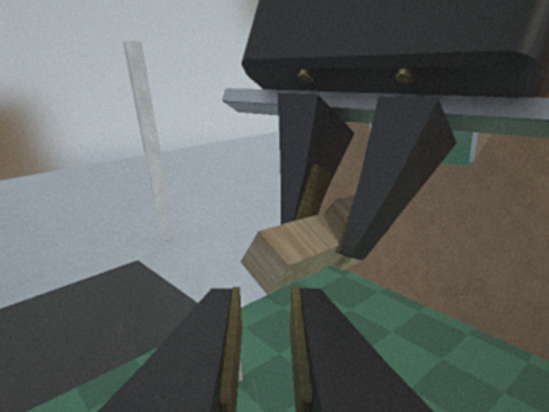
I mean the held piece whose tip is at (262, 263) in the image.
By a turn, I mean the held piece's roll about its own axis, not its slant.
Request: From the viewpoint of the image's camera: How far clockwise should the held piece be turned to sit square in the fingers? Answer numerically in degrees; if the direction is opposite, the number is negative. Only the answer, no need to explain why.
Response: -30
